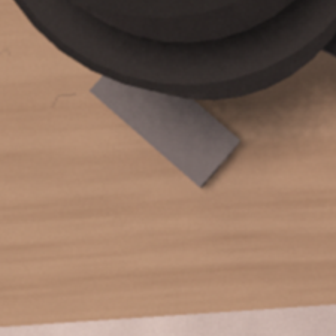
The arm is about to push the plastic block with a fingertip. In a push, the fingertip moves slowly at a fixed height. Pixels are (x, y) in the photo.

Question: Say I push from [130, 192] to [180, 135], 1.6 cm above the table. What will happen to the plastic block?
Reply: It slides, and turns counterclockwise by about 25° (seen from above).
